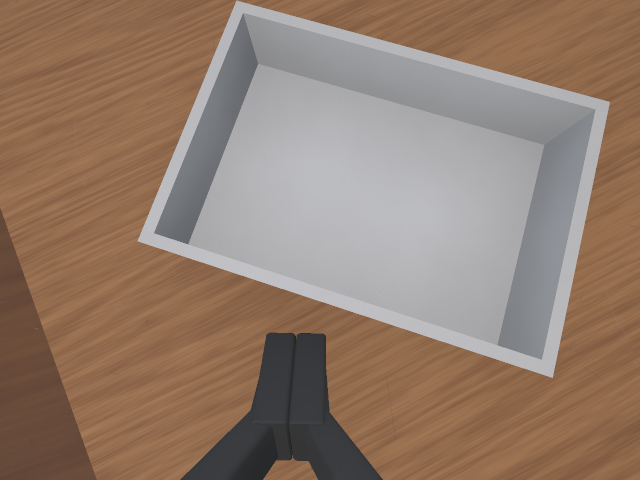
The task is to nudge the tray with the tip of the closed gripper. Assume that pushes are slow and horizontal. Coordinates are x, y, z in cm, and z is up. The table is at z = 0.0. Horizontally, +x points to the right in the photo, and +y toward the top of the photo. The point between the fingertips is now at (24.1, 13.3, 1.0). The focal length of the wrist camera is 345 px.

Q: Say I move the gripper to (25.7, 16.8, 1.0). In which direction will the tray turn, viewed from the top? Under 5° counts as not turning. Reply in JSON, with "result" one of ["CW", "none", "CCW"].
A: {"result": "none"}
